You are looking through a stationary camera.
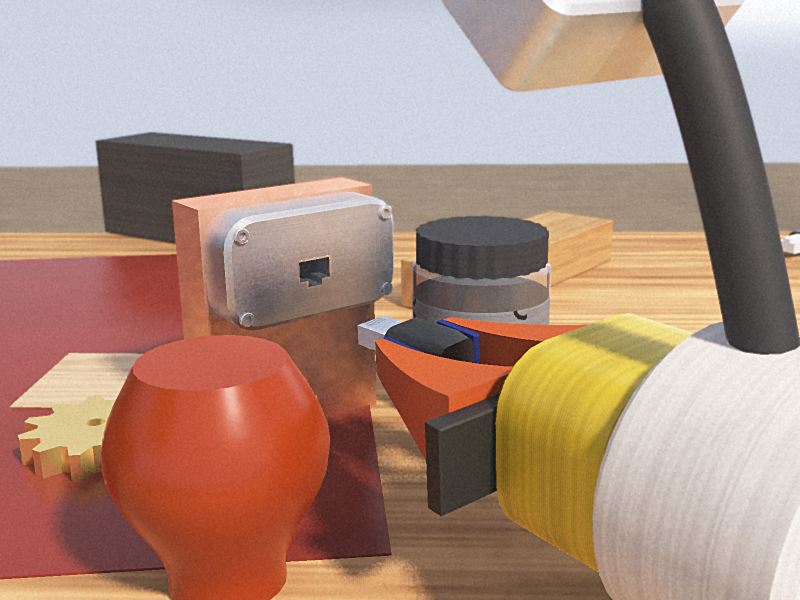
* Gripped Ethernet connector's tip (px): (370, 329)
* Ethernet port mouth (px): (314, 269)
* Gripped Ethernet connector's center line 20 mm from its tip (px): (414, 344)
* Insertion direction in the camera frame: [-0.60, -0.23, 0.77]
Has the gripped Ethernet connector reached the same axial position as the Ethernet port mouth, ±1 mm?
No
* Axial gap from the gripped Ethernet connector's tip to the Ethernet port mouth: 29.0 mm
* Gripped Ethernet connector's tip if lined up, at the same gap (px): (362, 288)
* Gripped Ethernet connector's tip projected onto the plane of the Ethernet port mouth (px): (323, 308)
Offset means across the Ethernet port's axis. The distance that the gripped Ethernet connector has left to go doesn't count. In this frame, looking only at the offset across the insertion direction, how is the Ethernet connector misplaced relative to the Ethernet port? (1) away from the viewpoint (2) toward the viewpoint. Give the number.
1
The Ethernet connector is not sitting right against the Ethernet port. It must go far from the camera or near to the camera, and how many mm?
Near to the camera, by 9.8 mm.
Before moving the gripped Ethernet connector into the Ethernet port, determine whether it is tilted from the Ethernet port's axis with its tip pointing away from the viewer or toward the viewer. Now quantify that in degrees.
7.4 degrees toward
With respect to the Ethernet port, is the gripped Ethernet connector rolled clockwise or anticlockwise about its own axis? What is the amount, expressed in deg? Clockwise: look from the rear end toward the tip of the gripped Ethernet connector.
2.2 degrees anticlockwise
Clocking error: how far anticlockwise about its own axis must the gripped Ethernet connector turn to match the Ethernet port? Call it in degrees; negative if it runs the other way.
-2.2
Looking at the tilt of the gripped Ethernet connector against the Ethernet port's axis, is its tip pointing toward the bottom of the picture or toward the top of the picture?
Down
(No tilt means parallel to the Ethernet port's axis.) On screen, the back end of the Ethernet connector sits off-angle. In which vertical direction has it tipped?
Up
